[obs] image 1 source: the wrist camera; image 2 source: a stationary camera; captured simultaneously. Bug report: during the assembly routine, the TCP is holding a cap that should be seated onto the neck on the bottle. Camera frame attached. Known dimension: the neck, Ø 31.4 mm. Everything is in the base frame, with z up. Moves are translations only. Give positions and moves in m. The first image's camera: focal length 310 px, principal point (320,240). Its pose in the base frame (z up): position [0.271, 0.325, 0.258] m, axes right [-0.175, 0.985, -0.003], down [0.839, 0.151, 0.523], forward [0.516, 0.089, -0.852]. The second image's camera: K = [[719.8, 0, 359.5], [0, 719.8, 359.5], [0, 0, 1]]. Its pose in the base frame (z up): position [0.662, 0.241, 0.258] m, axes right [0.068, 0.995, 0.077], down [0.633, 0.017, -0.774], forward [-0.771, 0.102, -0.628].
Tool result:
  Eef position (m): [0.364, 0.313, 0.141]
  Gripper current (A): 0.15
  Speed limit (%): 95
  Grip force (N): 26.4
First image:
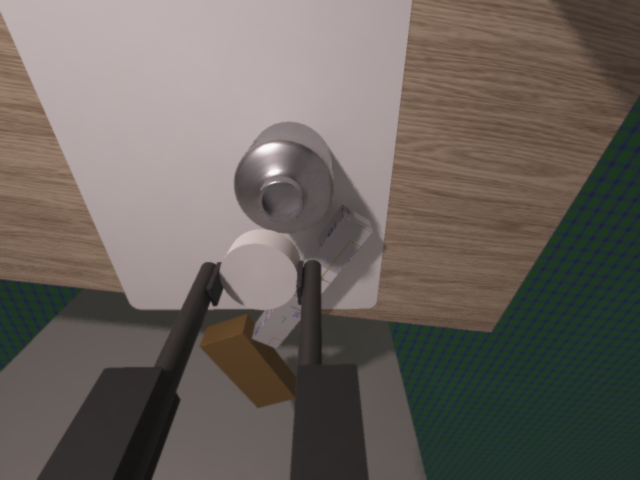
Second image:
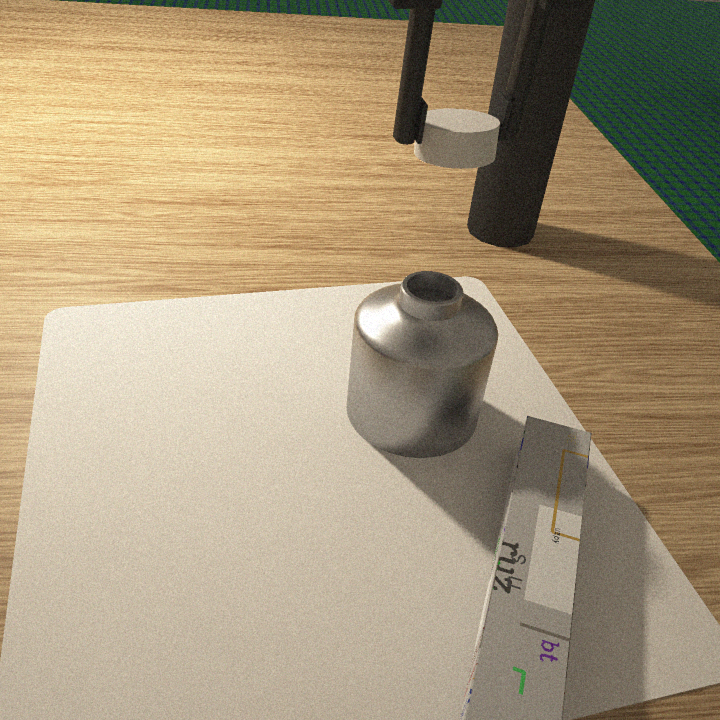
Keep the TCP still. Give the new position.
[0.364, 0.313, 0.141]

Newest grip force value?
26.4 N
